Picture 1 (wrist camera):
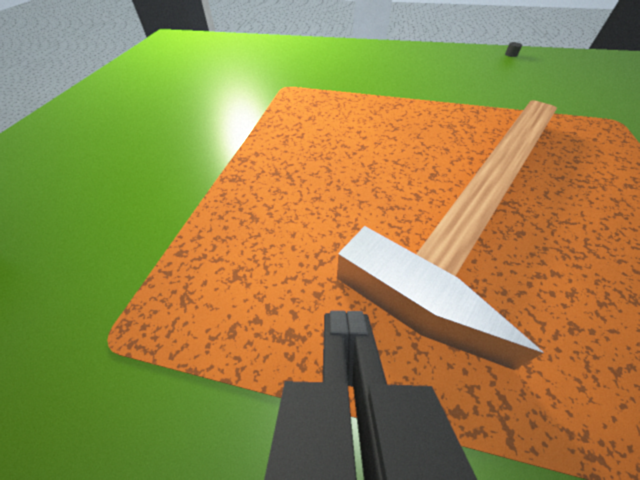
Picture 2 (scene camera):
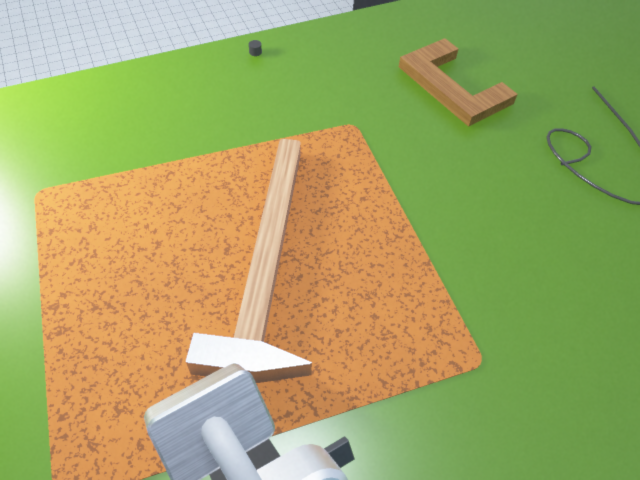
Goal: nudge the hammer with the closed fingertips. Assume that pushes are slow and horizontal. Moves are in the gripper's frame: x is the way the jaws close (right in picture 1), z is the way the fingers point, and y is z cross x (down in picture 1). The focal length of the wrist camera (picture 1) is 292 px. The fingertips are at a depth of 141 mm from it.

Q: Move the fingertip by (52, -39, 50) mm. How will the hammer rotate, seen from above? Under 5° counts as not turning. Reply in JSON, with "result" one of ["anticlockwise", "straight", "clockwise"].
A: {"result": "clockwise"}
